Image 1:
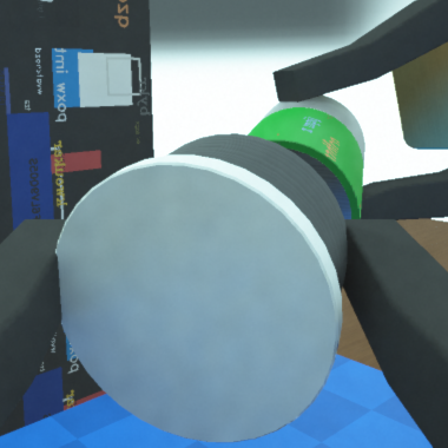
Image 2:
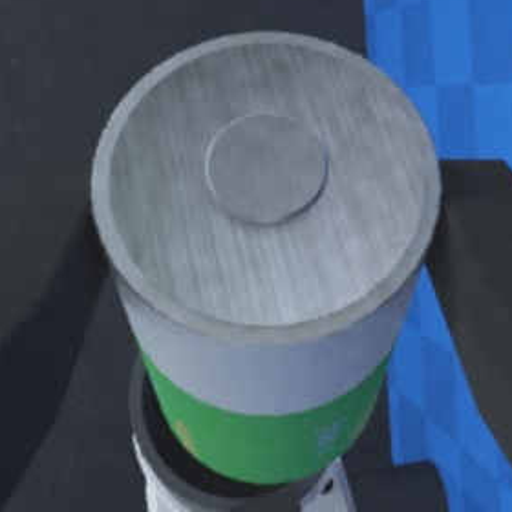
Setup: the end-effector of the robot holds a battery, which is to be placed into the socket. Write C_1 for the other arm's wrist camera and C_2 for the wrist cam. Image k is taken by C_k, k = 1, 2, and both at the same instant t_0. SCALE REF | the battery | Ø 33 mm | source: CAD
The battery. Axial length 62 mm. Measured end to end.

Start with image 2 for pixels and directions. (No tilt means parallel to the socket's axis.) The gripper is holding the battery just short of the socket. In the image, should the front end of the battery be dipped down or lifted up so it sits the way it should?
up
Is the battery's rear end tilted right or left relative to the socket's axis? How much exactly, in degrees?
1° left
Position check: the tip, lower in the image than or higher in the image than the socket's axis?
lower
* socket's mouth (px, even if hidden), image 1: (236, 241)
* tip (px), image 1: (278, 216)
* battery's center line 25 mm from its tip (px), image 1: (294, 181)
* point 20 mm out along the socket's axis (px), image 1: (265, 204)
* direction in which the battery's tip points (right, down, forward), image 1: [-0.26, 0.25, -0.93]
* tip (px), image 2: (268, 363)
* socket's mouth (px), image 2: (240, 390)
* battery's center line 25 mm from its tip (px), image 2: (267, 304)
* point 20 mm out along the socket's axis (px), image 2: (239, 363)
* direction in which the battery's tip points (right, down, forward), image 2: [-0.02, 0.57, 0.82]
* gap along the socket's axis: 24.5 mm
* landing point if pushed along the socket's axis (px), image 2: (265, 396)
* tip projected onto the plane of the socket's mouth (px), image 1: (247, 264)
